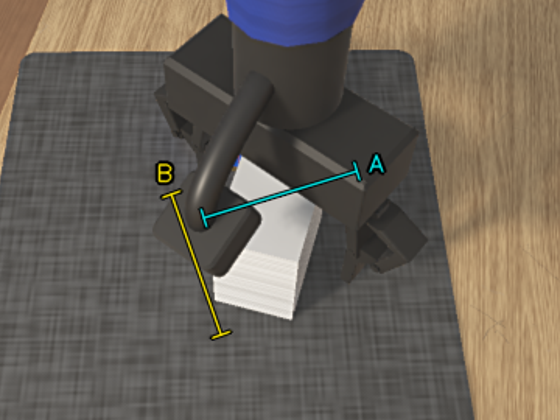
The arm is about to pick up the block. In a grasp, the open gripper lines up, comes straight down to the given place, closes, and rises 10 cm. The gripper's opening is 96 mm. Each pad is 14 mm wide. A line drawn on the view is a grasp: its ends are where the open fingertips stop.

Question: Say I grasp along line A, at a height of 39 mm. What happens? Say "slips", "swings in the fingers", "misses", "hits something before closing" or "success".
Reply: success
